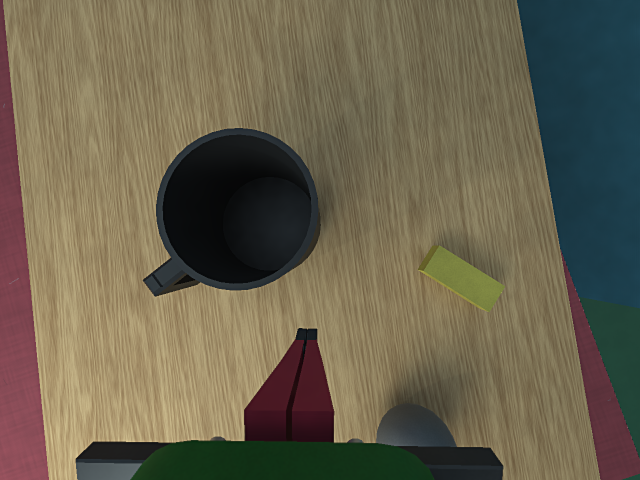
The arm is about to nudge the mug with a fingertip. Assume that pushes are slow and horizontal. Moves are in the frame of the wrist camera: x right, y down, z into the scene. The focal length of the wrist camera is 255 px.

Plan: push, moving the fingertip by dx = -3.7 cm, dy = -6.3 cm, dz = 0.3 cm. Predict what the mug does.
It slides along with almost no turn.

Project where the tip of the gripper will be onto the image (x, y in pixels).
(243, 232)

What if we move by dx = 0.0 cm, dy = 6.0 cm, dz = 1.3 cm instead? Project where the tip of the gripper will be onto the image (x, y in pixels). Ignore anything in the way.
(308, 433)

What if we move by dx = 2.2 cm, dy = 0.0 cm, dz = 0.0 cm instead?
(347, 345)

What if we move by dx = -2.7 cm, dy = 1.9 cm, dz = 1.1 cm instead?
(263, 369)

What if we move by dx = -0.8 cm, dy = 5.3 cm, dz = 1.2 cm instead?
(295, 424)

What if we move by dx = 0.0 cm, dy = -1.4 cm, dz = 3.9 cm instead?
(310, 303)

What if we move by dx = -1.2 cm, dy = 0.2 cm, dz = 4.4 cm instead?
(294, 323)

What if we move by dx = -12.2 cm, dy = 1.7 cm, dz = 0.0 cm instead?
(89, 375)

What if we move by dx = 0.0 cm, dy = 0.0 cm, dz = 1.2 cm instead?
(308, 336)
